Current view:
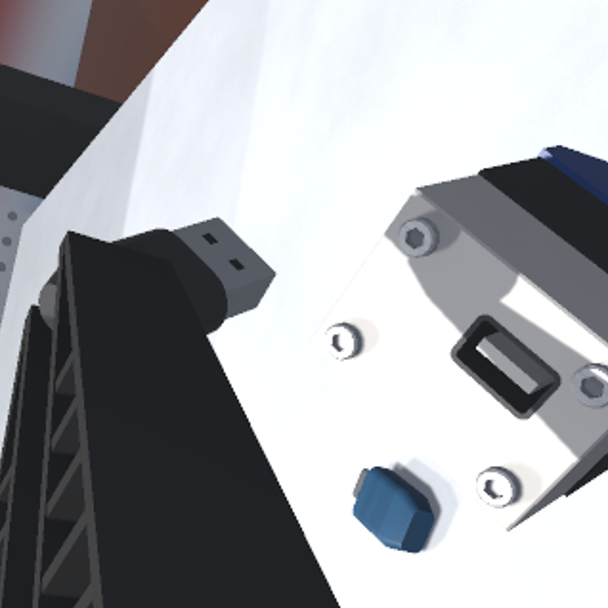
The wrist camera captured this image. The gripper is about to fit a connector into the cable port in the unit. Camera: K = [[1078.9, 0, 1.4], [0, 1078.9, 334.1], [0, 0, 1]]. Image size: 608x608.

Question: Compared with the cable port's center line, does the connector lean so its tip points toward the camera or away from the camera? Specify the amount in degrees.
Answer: 5.0° toward
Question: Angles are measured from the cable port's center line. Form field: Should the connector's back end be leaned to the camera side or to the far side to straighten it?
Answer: The back end should be leaned 5.0° to the camera side.
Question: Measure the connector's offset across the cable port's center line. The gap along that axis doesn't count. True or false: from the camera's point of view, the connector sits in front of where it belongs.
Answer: False
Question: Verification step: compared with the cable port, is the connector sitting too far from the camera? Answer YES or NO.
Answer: YES
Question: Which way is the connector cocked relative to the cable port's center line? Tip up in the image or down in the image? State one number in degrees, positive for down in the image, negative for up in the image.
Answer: -2.7
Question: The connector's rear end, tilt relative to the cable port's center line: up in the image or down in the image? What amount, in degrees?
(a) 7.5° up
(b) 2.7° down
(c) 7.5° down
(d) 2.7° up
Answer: b
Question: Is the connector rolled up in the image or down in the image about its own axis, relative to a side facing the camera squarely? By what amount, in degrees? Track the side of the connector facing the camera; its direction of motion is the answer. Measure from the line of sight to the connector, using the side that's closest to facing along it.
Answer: 34.0° up
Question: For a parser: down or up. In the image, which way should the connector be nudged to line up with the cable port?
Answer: down
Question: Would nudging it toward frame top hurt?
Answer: Yes
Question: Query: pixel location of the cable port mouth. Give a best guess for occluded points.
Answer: x=503, y=366
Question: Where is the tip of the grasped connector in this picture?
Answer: x=237, y=262
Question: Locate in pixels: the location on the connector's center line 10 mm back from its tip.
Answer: x=190, y=277
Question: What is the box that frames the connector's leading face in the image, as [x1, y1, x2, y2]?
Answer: [199, 215, 278, 309]
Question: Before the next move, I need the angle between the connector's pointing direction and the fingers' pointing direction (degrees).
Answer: 52.3
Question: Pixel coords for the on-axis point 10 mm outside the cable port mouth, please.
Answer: x=471, y=381
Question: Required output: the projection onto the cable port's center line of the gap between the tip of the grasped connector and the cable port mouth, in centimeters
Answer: 3.2
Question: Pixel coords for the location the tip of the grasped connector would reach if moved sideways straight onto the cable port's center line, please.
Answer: x=390, y=418
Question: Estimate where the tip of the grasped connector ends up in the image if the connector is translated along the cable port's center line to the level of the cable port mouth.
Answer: x=358, y=231
